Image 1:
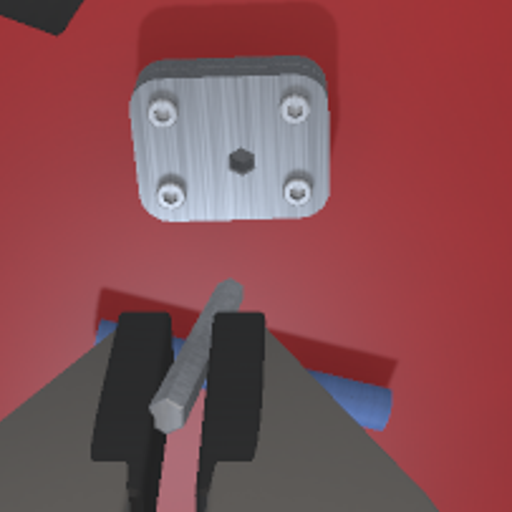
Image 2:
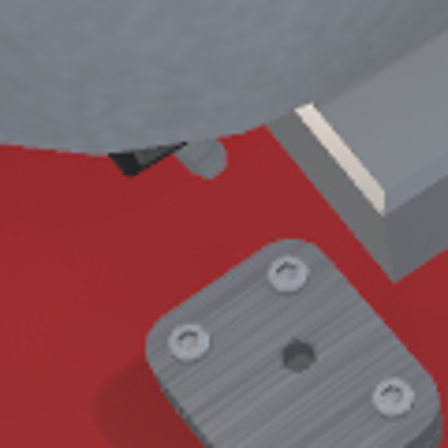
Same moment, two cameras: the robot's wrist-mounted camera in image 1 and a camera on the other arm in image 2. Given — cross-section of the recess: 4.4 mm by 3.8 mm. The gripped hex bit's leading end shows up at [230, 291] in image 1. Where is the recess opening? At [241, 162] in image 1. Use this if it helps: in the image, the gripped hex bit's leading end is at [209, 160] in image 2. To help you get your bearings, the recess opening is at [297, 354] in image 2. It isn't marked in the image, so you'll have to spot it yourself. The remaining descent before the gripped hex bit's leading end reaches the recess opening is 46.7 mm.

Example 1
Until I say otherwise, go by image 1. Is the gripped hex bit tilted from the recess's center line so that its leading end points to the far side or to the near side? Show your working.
Leading end at [230, 291]
30 mm back along its center line: [188, 373]
If it were straight, that would be at [219, 431]
The difference has a component of 49.9 px to the near side
At about 7.34 px/mm, that's 49.9 / 7.34 = 6.8 mm
Its back end leans asin(6.8 / 30) = 13° that way, so its leading end points to the far side
So: Far side

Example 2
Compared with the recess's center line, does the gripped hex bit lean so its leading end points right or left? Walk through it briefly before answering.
Leading end at [230, 291]
30 mm back along its center line: [188, 373]
If it were straight, that would be at [219, 431]
The difference has a component of 34.6 px left
At about 9.18 px/mm, that's 34.6 / 9.18 = 3.8 mm
Its back end leans asin(3.8 / 30) = 7° that way, so its leading end points right
So: Right

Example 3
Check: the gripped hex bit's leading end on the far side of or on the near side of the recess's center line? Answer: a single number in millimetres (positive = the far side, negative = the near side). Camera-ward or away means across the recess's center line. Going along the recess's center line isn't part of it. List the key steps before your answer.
Image 1: leading end at [230, 291], recess at [241, 162]
Image 2: leading end at [209, 160], recess at [297, 354]
Let g be the gap along the axis, d the offset away from image 1's camera, and s the offset to the right in image 1
s ≈ -0.1 mm
In image 1 it looks 17.0 mm out along the axis: 0.42 g + 0.91 d = 17.0
In image 2 it looks -2.6 mm across the axis (right is positive): 0.97 d - 0.23 s = -2.6
Solving: g = 46.3 mm, d = -2.7 mm
So: -2.7
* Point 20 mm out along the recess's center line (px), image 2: [273, 277]
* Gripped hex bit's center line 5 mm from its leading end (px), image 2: [192, 143]
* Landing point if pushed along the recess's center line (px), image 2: [278, 365]
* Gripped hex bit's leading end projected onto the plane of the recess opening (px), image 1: [242, 147]

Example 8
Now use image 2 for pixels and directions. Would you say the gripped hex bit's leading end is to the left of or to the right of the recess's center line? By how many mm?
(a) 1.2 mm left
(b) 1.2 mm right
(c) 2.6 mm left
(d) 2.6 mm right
c

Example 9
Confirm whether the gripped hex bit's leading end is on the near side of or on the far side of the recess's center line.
Near side
